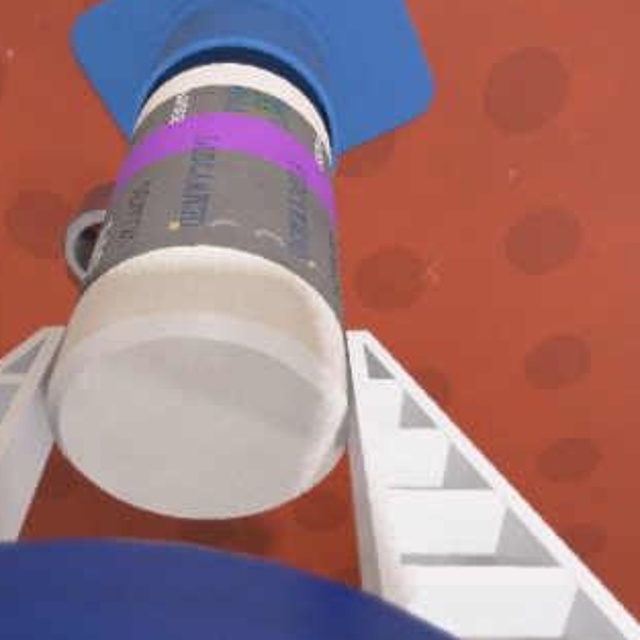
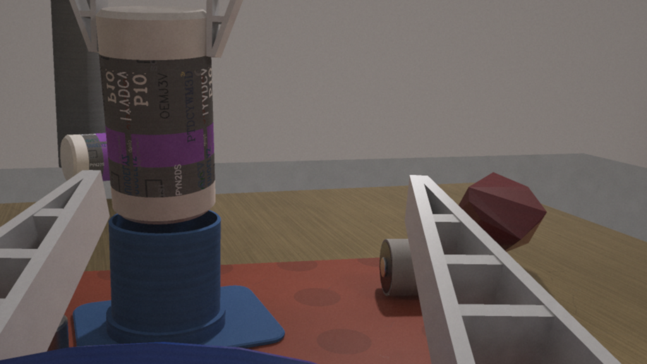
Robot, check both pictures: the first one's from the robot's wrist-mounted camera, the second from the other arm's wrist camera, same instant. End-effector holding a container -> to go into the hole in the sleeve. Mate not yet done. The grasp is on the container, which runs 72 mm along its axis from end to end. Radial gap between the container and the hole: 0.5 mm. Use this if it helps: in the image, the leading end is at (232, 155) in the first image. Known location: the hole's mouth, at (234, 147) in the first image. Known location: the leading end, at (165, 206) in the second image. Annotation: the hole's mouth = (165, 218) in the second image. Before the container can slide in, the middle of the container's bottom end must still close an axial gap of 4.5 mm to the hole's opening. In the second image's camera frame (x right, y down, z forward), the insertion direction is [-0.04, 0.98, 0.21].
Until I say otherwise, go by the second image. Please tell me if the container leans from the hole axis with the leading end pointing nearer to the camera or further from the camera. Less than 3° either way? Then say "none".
Further
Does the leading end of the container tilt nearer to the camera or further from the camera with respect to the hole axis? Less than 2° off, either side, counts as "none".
Further
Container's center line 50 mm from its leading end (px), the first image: (212, 323)
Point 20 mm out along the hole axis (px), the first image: (228, 188)
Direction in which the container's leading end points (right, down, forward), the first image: [0.00, -0.67, 0.75]
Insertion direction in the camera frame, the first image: [0.00, -0.57, 0.82]
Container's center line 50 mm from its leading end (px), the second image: (157, 73)
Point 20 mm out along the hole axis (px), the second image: (165, 166)
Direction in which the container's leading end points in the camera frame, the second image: [-0.03, 0.94, 0.33]
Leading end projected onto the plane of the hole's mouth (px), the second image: (165, 218)
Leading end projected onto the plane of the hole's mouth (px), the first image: (233, 146)
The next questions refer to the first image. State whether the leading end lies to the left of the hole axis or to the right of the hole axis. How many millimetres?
Left, 0.2 mm
